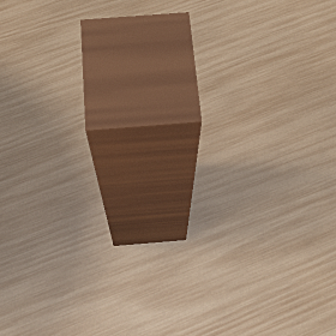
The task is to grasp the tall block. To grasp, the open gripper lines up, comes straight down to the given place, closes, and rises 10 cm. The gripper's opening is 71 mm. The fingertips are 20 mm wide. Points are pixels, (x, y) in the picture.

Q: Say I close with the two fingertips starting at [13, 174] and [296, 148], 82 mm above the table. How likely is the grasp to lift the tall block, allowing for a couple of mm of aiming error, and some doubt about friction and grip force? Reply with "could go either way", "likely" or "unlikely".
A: likely
